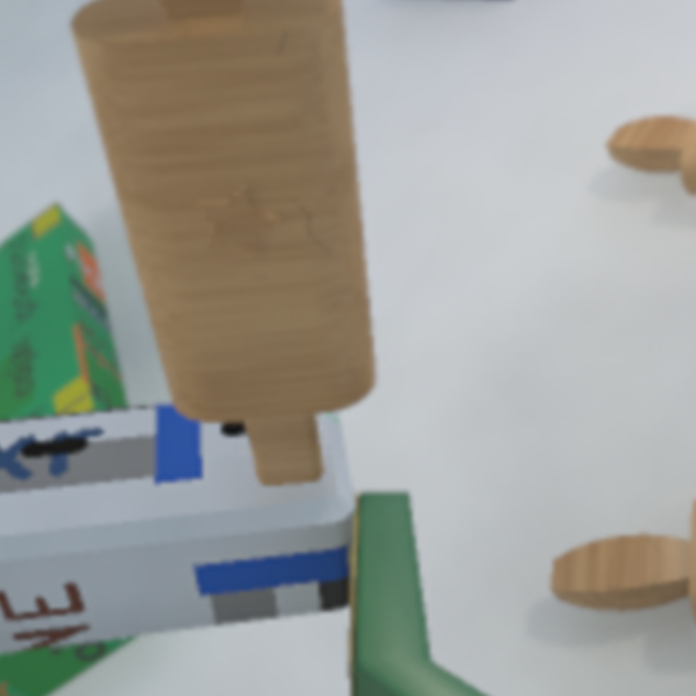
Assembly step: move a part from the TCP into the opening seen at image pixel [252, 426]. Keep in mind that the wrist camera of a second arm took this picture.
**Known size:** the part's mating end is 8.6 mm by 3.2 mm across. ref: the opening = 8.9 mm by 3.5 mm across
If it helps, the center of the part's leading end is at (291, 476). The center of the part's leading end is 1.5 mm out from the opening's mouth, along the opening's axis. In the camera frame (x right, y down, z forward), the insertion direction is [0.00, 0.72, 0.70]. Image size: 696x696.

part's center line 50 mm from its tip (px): (221, 88)
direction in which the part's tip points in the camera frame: [0.05, 0.71, 0.71]
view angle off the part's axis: 47°
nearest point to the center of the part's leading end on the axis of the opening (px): (251, 418)
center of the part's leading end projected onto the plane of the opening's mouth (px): (292, 484)

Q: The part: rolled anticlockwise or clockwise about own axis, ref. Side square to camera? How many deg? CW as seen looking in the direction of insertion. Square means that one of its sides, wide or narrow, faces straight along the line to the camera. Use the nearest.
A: clockwise, 7°

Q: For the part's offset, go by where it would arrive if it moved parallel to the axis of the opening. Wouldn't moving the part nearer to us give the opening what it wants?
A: No

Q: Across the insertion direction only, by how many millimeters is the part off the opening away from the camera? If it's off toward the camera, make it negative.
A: -12 mm

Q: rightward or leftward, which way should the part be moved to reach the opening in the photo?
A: leftward

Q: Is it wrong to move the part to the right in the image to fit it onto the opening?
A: Yes

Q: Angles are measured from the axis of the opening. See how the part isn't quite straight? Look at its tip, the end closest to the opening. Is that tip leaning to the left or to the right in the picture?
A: Right
